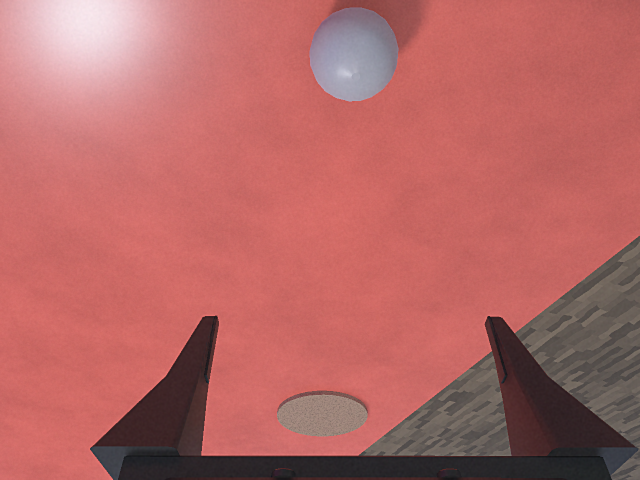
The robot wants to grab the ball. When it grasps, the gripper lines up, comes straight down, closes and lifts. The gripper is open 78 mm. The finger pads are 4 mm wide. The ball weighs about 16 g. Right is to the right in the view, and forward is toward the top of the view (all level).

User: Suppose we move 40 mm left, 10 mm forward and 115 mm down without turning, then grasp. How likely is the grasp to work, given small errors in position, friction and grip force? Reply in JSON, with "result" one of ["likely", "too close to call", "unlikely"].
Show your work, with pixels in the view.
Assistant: Open fingertips: (161, 91) and (338, 92)
Their height above the table: 20 mm
Way in: a finger hits the ball at (346, 99).
Answer: {"result": "unlikely"}

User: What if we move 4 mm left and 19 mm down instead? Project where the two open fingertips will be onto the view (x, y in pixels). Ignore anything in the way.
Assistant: (215, 270) and (460, 271)

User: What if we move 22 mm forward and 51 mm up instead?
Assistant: (162, 470) and (576, 470)

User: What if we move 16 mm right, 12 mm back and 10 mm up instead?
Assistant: (272, 370) and (537, 371)

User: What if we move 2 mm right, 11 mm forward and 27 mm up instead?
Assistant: (203, 384) and (530, 385)
